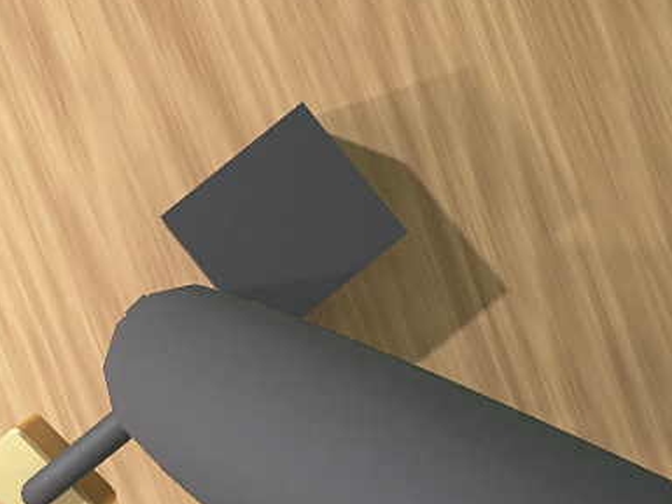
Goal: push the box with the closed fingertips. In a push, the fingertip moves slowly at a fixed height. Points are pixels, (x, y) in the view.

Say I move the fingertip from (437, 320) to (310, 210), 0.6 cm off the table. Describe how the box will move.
It slides, and turns counterclockwise by about 20° (seen from above).
